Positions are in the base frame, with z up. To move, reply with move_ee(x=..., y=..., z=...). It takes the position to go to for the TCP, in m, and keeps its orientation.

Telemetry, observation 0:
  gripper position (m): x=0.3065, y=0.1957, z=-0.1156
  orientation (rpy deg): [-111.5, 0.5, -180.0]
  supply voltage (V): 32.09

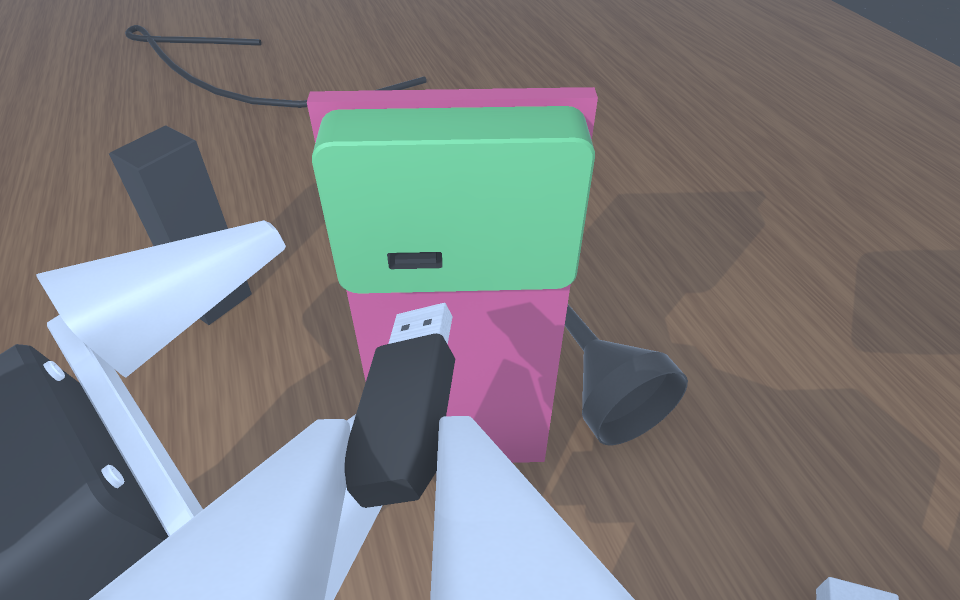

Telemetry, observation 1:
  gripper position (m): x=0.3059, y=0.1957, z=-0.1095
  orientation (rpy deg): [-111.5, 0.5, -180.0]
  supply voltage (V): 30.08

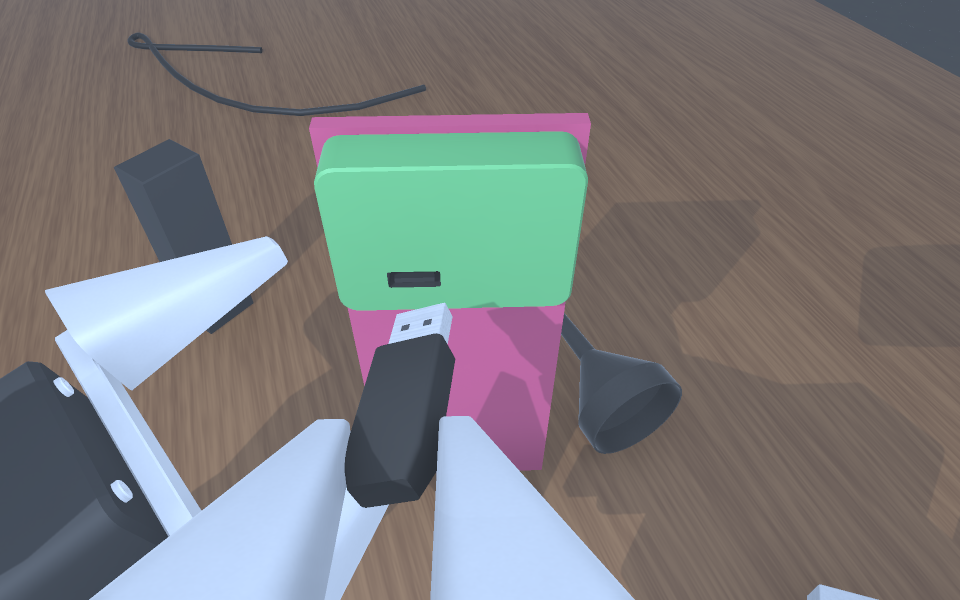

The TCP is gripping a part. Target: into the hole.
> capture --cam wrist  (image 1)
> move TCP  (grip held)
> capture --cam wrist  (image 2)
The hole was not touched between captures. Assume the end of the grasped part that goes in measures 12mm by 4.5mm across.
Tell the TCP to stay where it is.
move_ee(x=0.3059, y=0.1957, z=-0.1095)

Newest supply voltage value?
30.08 V
